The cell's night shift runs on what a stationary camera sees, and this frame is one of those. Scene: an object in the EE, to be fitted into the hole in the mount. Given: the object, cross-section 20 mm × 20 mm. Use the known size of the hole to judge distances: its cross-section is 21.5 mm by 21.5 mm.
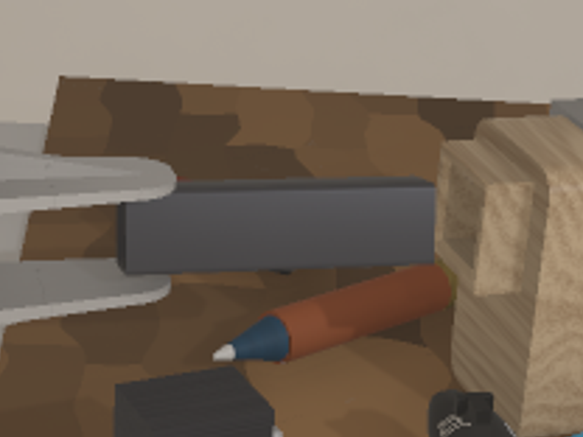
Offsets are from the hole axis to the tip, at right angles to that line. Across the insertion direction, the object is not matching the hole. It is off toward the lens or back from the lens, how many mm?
Toward the lens, 7 mm.

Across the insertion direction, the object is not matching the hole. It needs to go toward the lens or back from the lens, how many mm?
Back from the lens, 7 mm.

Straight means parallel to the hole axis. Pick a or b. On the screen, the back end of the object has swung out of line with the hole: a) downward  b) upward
b

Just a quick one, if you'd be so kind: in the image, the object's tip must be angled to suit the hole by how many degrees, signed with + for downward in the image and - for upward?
-2°

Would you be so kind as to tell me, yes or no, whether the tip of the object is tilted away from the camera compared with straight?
No
